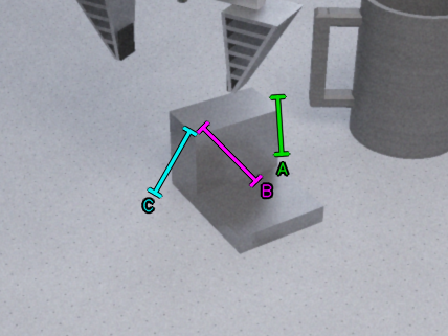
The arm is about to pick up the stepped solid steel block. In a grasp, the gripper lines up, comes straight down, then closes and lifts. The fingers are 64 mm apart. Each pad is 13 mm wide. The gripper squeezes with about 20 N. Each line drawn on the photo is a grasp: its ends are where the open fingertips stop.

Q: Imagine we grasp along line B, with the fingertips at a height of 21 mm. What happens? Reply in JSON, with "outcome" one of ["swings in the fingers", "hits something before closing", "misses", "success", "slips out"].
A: {"outcome": "success"}
